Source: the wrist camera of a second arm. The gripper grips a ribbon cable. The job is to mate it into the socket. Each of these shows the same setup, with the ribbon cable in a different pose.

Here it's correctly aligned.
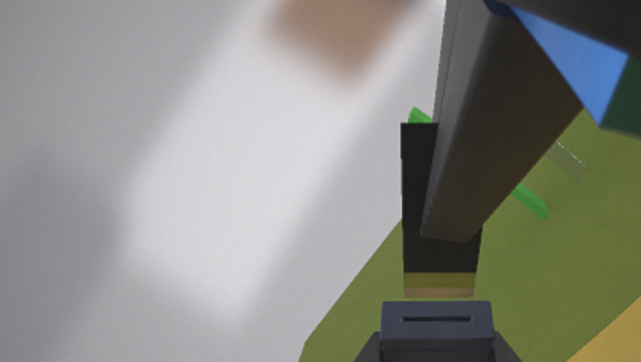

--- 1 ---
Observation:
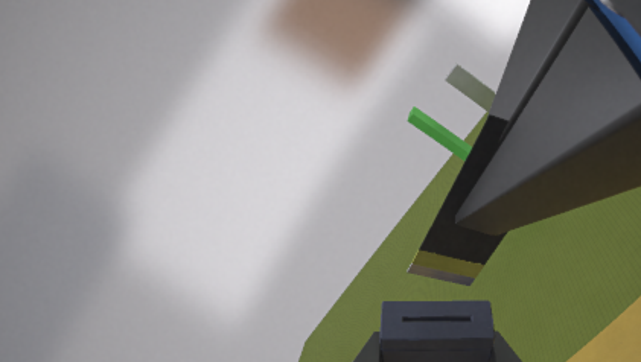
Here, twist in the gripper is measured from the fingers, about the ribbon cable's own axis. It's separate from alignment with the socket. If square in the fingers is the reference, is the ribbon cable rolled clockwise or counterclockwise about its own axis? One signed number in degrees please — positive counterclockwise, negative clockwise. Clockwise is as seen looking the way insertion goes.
-1
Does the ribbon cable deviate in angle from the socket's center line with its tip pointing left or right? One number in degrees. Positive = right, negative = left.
-19
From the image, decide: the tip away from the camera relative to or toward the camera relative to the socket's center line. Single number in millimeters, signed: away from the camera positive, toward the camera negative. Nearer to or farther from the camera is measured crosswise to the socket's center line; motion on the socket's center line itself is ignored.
+6
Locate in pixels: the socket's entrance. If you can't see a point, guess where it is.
(437, 319)
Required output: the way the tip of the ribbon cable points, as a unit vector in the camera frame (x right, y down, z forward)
[-0.32, 0.65, 0.69]

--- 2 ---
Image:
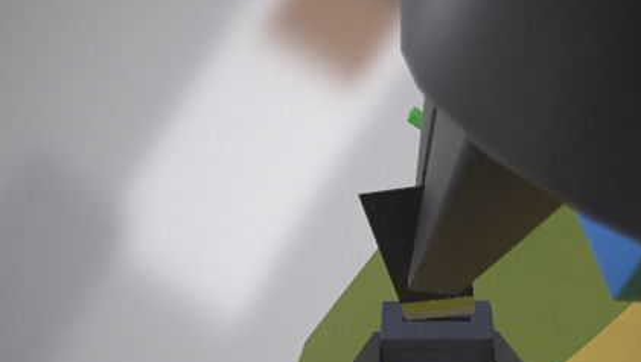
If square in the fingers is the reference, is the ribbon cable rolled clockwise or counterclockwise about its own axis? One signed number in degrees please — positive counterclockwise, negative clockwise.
-1
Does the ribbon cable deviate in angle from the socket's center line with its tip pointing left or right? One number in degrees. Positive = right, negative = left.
+8
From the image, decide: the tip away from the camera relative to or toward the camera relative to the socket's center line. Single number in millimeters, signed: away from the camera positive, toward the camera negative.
-4
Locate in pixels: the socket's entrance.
(437, 319)
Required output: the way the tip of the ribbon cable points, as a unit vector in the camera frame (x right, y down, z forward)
[0.15, 0.57, 0.81]

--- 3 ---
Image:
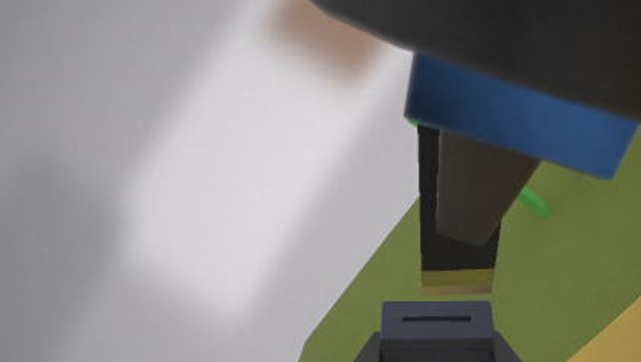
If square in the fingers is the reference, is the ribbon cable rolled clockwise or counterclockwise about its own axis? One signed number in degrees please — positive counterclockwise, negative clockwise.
+17
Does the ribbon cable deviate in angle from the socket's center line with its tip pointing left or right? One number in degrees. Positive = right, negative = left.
+1
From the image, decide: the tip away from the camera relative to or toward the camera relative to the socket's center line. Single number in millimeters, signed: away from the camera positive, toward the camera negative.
0
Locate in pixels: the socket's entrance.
(437, 319)
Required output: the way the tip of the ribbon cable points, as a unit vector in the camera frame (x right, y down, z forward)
[0.03, 0.72, 0.69]

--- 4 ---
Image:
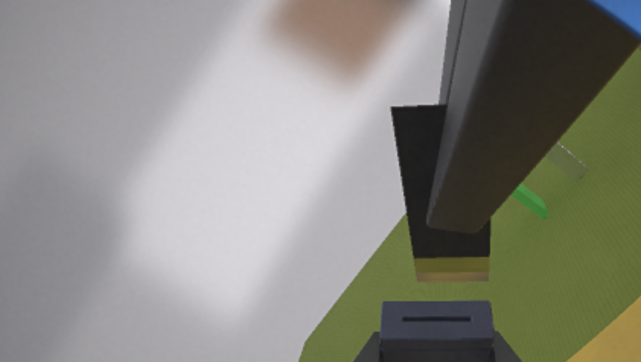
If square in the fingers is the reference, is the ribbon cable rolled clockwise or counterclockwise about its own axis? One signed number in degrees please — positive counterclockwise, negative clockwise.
-4
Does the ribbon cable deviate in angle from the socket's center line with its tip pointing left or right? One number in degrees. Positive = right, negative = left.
+5
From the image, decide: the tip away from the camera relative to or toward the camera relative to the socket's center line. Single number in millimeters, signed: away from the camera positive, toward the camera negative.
0
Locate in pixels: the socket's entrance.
(437, 319)
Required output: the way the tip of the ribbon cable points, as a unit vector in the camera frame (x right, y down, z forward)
[0.10, 0.67, 0.73]

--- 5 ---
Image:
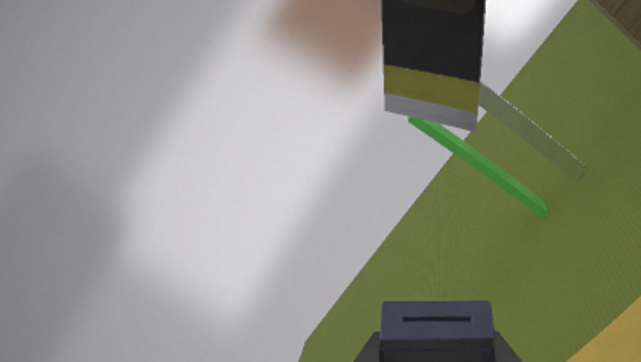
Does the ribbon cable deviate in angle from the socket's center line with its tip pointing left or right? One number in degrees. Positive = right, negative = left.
0
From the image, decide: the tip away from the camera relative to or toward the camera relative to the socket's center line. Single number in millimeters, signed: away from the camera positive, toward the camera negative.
-3
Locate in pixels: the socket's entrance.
(437, 319)
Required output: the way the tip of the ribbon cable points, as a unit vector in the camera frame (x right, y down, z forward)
[0.00, 0.73, 0.68]

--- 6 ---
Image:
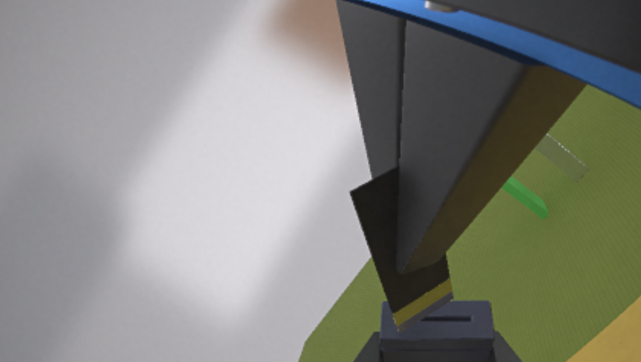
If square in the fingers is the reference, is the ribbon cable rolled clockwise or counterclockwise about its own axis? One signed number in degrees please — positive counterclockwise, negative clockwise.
0
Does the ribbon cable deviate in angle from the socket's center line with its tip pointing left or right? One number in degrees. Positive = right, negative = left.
+9
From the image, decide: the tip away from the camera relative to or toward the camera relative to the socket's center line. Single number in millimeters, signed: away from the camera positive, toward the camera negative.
0
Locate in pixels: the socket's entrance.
(437, 319)
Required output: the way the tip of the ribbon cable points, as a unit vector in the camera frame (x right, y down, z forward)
[0.16, 0.68, 0.72]
